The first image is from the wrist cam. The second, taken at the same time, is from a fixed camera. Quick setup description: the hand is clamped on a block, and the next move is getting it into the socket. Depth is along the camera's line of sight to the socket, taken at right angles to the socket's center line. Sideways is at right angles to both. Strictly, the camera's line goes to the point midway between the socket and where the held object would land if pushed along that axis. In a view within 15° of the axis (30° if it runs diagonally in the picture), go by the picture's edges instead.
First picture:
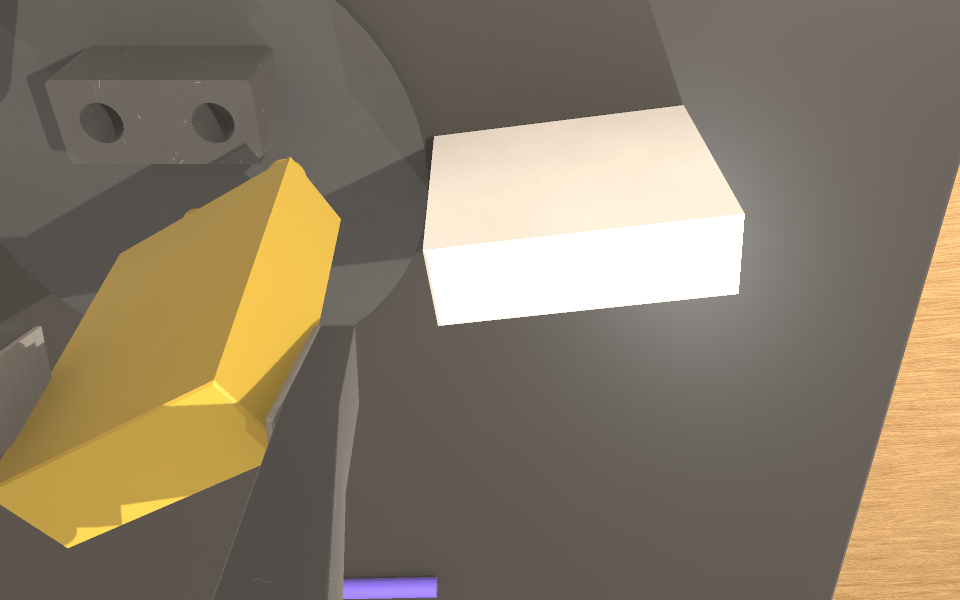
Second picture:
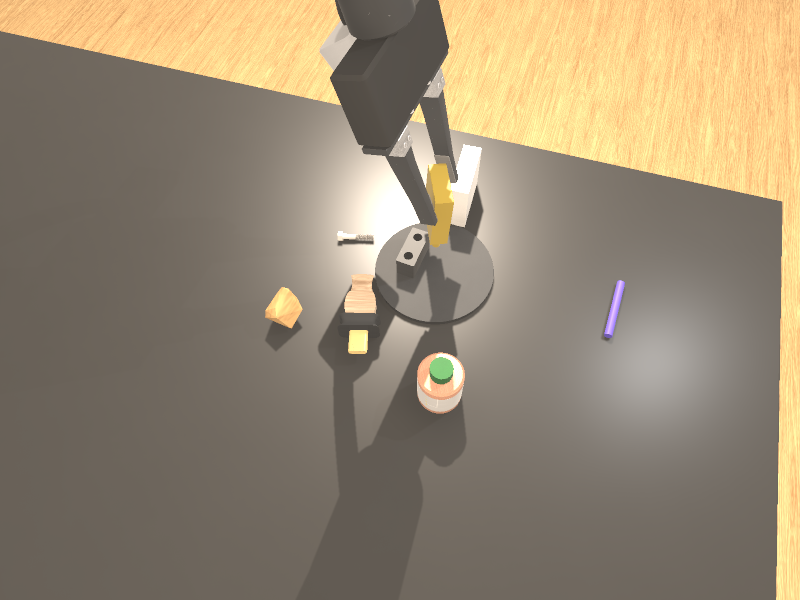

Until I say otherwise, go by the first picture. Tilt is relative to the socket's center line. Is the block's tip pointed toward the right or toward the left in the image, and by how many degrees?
Toward the left, 3°
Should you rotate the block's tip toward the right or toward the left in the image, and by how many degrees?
Toward the right, 3°
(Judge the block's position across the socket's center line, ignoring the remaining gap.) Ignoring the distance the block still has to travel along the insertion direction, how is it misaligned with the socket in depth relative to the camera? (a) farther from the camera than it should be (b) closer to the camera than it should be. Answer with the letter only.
a
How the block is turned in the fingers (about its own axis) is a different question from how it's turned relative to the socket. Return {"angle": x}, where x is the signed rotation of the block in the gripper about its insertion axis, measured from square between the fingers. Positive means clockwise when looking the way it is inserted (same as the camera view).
{"angle": -30}
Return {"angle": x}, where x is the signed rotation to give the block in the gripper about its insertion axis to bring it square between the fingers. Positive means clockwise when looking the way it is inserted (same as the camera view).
{"angle": 30}
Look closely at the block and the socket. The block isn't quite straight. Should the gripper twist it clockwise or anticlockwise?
clockwise
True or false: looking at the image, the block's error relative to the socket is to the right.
True
